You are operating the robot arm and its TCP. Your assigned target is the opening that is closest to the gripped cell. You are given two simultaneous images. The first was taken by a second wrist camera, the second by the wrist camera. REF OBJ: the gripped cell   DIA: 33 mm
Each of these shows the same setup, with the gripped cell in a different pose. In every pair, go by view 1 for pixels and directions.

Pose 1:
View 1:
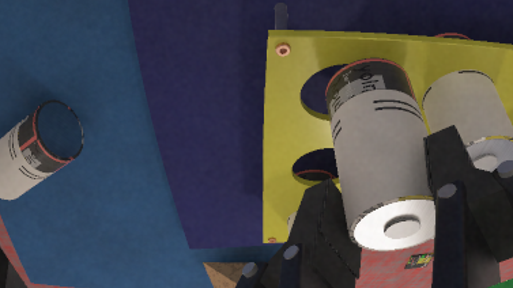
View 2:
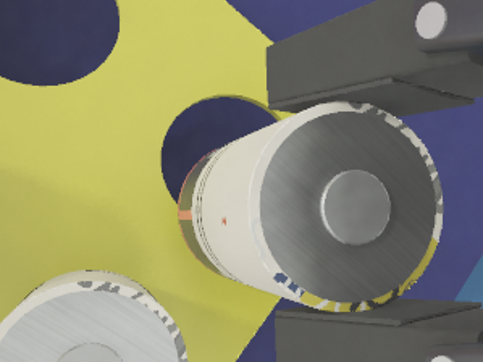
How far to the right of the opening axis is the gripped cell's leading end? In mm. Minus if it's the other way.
11

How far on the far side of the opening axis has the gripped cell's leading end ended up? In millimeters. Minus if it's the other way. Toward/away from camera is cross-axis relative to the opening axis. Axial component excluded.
-6

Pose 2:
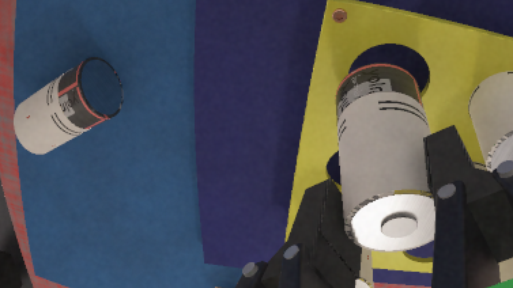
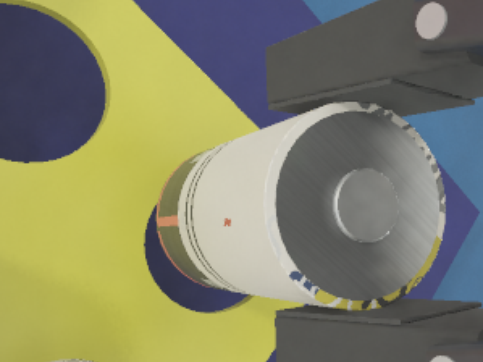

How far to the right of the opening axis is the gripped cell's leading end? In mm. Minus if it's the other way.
-5

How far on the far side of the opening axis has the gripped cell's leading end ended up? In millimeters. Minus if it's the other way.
2
